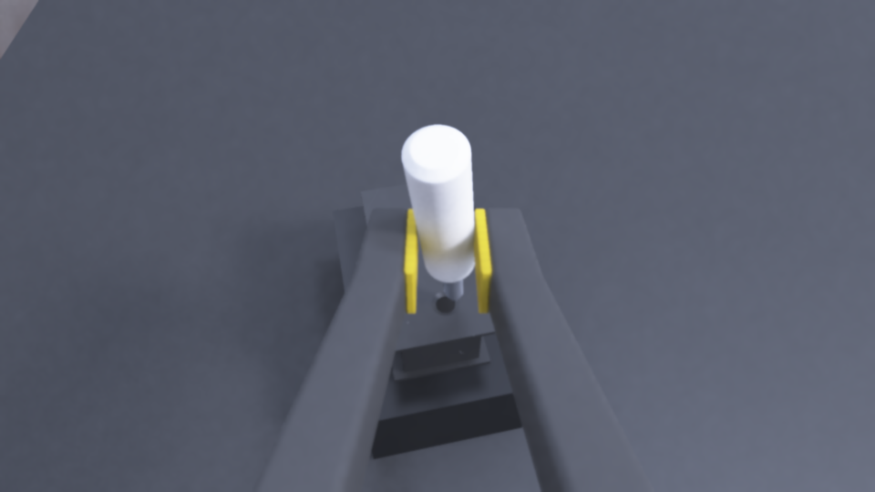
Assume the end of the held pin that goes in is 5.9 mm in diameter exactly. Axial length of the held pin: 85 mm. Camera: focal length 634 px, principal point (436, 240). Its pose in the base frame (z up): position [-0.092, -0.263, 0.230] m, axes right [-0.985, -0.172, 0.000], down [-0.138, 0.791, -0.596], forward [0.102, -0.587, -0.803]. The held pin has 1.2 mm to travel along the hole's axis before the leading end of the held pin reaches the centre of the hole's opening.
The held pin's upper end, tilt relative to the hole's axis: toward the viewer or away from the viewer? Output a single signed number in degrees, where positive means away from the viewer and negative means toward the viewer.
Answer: -10
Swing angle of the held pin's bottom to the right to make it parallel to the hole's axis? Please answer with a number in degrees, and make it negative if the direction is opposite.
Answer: -4
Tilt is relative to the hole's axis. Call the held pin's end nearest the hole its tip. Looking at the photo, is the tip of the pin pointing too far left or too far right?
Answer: It's pointing too far right.
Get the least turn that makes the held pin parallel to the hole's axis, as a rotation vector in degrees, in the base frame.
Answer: [10, -3, 0]
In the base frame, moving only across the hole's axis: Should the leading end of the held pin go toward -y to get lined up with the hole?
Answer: no
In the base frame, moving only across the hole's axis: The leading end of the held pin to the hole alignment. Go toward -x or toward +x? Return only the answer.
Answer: +x
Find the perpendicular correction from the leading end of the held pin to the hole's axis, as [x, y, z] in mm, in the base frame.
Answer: [3.1, 0.8, 0.0]
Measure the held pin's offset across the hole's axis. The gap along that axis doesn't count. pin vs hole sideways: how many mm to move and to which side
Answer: 3 mm, left
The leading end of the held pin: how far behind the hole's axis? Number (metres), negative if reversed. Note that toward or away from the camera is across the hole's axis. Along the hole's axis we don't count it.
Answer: 0.000
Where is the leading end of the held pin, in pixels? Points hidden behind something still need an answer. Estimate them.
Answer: (455, 301)
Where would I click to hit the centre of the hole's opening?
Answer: (445, 303)
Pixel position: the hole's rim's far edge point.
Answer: (445, 295)
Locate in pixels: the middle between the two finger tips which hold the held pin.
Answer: (446, 228)
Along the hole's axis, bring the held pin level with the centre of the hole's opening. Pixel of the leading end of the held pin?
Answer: (455, 302)
